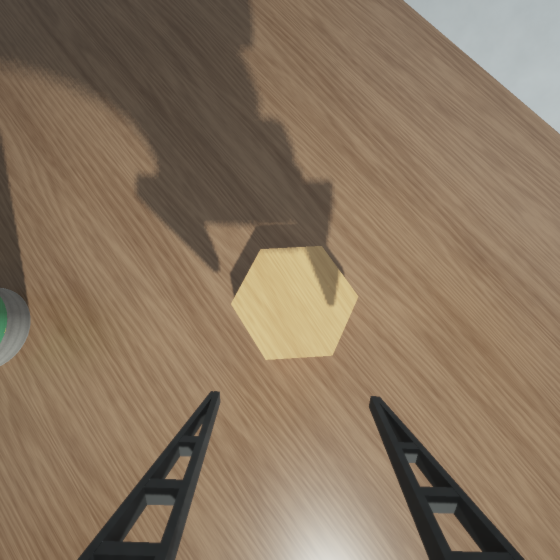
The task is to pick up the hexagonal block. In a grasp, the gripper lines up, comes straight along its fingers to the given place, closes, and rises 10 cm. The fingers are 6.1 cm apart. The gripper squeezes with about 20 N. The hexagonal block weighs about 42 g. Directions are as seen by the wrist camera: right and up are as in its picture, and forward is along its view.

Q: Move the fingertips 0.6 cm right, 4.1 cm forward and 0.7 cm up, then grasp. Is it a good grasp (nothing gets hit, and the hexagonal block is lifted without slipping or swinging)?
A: No

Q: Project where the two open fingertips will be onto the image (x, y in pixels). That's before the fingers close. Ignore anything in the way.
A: [246, 352] and [354, 356]
